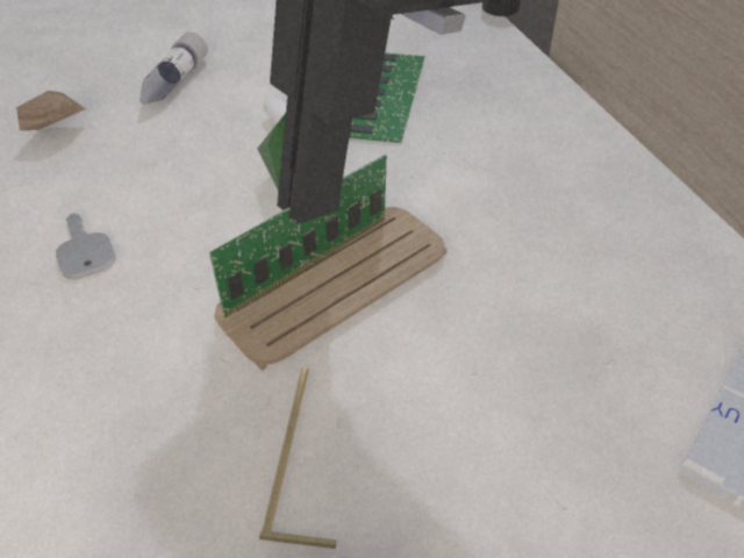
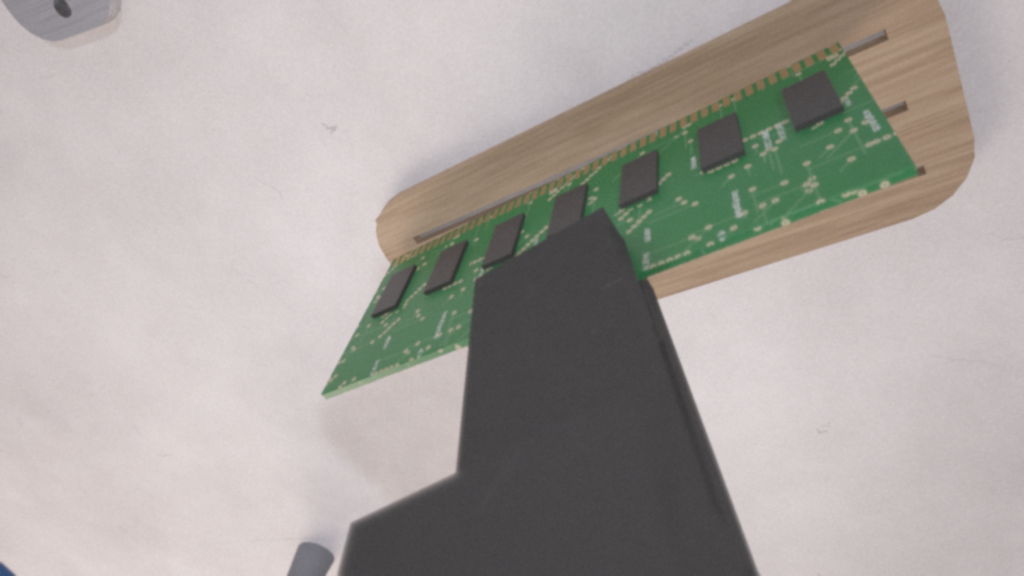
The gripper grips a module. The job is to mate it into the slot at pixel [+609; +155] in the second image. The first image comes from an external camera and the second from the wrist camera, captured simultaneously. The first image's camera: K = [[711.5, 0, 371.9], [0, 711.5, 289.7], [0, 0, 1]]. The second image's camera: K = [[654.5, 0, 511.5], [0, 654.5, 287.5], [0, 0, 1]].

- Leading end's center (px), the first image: (309, 265)
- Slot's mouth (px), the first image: (320, 261)
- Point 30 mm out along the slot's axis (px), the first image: (315, 216)
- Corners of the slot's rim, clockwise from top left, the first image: (237, 307), (391, 218), (393, 220), (240, 310)
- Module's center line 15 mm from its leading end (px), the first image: (307, 244)
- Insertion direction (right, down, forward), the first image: [0.02, 0.67, 0.74]
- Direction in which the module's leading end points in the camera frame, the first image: [-0.01, 0.66, 0.75]
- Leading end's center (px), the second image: (578, 172)
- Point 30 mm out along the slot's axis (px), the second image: (592, 237)
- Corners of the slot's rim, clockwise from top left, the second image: (420, 234), (870, 35), (873, 46), (424, 241)
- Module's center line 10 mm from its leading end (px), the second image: (573, 198)
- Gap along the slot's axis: 1.6 mm
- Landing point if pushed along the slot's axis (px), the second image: (579, 168)
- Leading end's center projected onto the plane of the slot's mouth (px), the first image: (309, 268)

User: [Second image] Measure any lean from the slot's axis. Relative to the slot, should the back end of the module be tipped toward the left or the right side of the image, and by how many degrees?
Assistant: Toward the left side, 2 degrees

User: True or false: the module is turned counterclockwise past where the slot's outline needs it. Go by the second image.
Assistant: True

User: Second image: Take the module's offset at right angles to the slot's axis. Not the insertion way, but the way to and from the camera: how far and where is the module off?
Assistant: 4.2 mm too far from the camera

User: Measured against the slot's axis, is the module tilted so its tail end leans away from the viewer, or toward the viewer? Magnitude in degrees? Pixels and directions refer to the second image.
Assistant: 1 degree away

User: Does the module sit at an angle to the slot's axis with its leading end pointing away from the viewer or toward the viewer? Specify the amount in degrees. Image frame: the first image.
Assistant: 1 degree away
